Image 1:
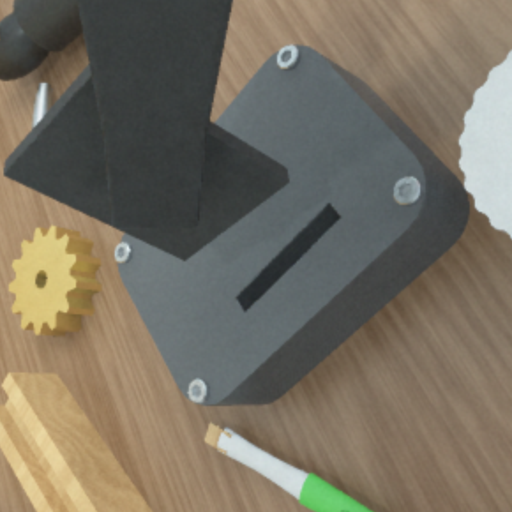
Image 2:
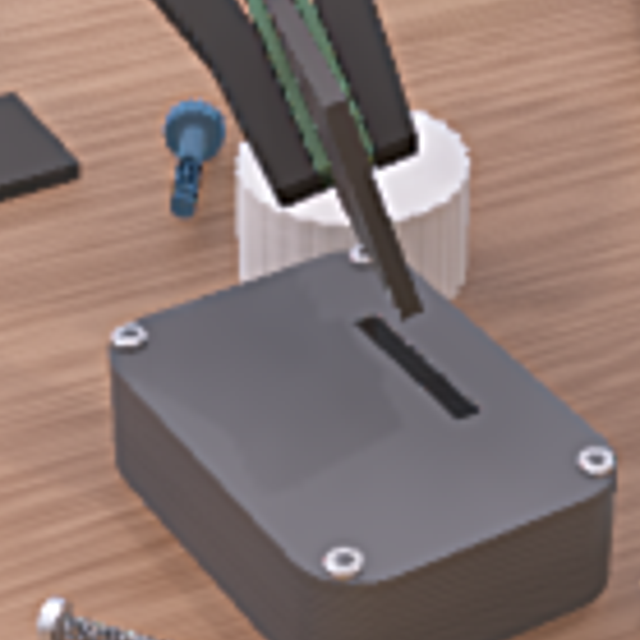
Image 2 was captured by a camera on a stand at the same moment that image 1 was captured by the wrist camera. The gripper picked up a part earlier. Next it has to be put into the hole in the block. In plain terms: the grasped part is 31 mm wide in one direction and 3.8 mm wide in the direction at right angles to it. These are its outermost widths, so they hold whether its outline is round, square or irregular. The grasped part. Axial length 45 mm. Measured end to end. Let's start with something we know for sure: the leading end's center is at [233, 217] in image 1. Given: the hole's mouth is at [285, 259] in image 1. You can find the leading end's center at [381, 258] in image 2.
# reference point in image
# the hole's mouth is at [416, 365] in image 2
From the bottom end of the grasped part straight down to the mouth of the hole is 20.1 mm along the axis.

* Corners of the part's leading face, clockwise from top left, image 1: [184, 247], [287, 168], [290, 182], [185, 261]
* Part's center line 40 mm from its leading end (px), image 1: [70, 130]
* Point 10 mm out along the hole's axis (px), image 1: [259, 253]
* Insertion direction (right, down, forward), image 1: [0.69, 0.13, 0.71]
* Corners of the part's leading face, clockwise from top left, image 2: [340, 206], [362, 197], [424, 312], [401, 322]
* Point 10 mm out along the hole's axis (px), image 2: [417, 315]
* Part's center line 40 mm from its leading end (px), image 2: [312, 70]
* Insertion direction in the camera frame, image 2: [-0.01, 0.80, 0.60]
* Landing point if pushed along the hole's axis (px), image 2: [380, 359]
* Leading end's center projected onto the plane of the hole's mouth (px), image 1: [288, 233]
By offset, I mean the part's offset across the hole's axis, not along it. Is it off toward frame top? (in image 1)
Yes
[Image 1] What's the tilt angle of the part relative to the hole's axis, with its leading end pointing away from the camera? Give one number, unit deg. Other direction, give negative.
-15
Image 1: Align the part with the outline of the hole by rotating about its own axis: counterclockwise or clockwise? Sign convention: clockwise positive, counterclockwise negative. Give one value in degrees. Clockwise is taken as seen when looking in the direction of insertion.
-14
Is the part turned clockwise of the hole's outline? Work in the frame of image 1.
Yes.
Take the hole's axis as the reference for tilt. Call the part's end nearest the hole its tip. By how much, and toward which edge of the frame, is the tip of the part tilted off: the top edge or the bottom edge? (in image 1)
10° toward the bottom edge
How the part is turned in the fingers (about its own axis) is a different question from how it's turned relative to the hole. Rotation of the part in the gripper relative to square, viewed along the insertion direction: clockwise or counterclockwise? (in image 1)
Counterclockwise
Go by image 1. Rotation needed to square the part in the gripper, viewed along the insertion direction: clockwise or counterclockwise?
Clockwise
